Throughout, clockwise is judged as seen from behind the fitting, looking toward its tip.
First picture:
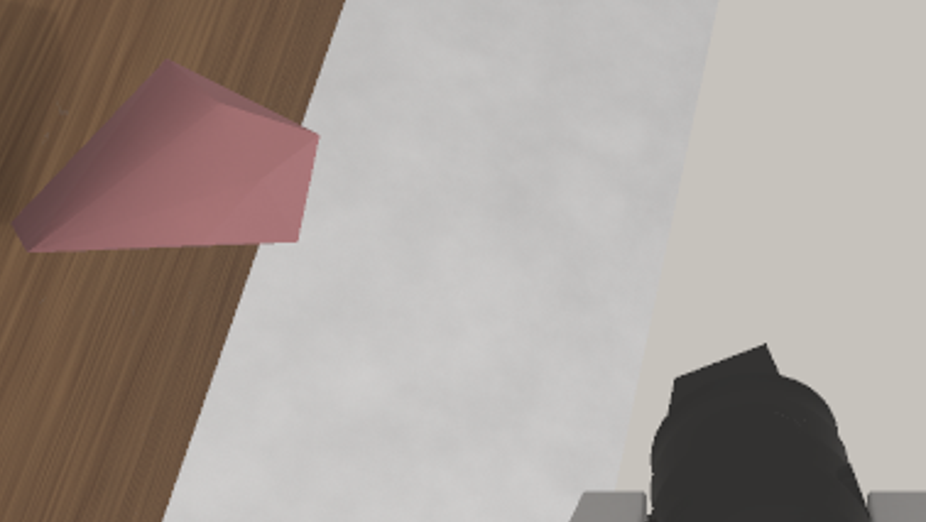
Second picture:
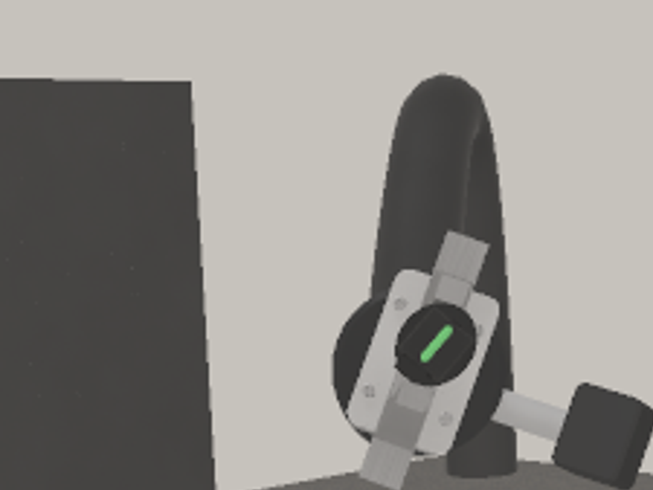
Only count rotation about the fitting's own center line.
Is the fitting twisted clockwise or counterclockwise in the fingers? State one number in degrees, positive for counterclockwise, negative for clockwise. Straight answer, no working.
20
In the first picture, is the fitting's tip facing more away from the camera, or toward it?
away
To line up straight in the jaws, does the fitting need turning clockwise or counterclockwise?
clockwise
